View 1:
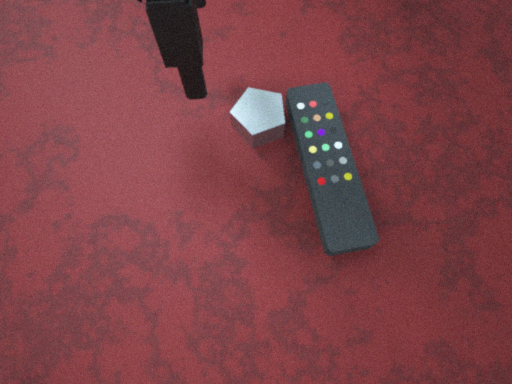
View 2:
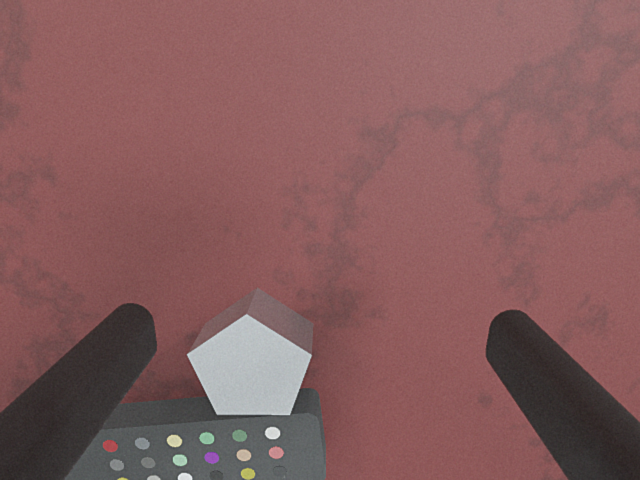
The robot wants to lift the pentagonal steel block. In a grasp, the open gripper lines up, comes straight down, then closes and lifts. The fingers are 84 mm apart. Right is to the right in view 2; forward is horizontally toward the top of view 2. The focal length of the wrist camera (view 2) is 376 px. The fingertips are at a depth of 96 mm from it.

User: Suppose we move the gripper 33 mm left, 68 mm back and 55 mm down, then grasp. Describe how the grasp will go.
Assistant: It's held firmly, and lifts cleanly.

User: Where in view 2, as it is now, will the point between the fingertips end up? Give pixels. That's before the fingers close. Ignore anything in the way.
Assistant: (247, 399)
